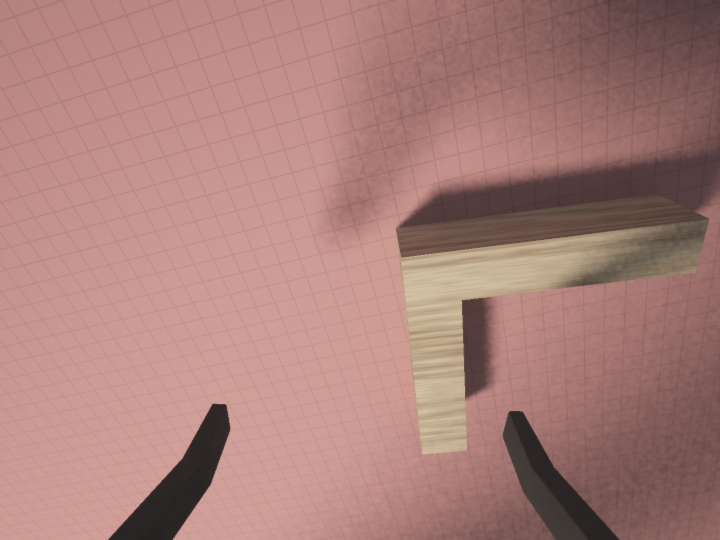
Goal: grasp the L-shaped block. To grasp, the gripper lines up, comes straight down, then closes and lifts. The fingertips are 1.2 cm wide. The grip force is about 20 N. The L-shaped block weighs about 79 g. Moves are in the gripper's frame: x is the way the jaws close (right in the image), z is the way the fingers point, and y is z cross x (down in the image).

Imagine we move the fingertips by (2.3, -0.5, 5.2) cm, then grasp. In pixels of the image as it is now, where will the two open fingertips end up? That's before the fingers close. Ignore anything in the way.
(311, 320) and (522, 326)

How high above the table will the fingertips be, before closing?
1.8 cm

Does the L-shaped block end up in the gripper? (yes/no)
yes
